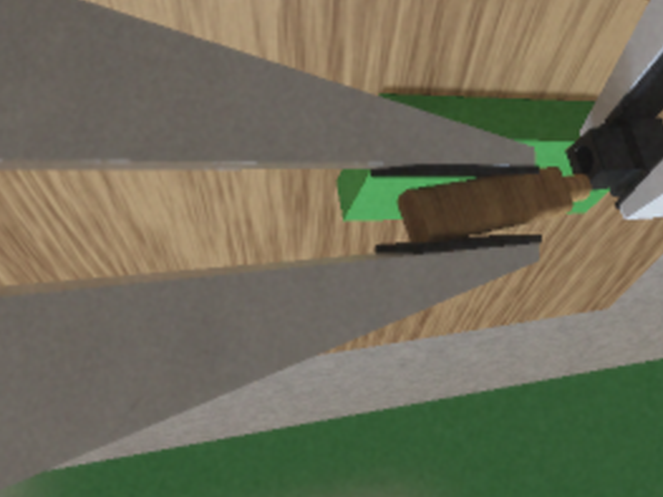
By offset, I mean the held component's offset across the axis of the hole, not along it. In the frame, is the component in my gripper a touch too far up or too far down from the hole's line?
down

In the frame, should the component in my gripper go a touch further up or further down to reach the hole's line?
up

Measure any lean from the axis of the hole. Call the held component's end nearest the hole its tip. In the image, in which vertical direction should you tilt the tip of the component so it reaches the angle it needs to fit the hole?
Down

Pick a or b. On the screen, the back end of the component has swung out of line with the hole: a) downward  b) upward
a

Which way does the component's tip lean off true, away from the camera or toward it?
Away

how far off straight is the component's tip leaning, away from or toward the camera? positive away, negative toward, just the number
+9.0°

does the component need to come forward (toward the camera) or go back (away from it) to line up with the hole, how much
back, 1.4 mm

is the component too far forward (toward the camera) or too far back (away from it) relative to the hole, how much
too far forward, 1.4 mm

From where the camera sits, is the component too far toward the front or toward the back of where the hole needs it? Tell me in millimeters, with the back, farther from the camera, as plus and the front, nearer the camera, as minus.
-1.4 mm
